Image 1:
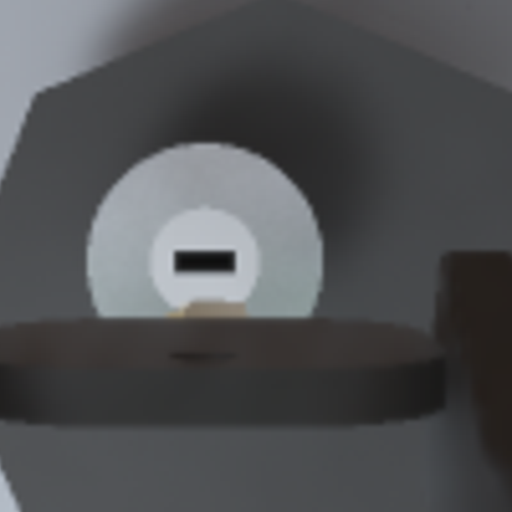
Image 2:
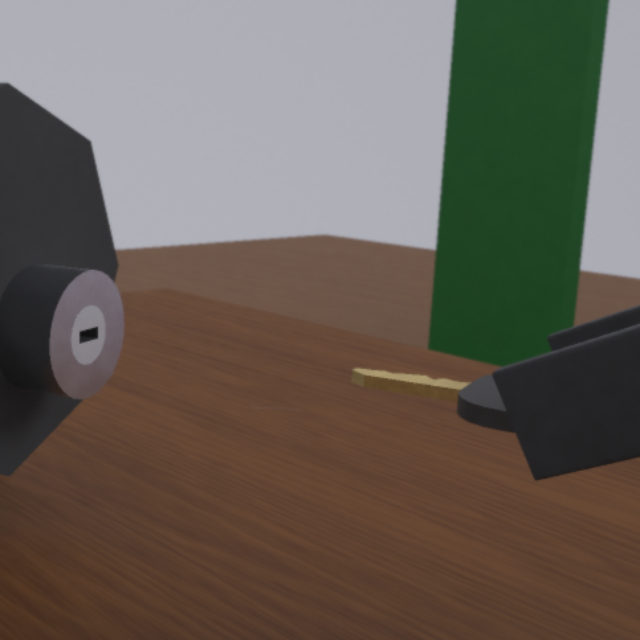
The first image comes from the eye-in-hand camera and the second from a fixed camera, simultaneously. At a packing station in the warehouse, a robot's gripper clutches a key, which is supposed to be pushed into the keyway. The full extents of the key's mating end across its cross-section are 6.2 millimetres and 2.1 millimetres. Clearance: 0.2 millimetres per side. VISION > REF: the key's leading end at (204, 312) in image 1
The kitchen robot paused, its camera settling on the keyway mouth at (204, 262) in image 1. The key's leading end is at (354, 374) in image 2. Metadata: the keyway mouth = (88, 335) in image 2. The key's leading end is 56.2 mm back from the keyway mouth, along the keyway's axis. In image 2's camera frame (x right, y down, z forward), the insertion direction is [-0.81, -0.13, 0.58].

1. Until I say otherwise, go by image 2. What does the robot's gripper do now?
It's lined up and straight, so slide it straight in.
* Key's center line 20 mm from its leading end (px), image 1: (204, 340)
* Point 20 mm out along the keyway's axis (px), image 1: (204, 276)
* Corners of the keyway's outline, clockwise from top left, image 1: (175, 251), (234, 251), (234, 274), (175, 274)
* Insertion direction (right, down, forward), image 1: [0.00, -0.15, 0.99]
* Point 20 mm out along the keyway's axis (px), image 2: (173, 347)
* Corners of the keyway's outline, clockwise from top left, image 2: (79, 331), (97, 326), (97, 338), (79, 343)
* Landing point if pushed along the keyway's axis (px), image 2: (88, 334)
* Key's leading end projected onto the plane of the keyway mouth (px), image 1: (204, 263)
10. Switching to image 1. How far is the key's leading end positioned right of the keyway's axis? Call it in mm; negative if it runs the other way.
0.0
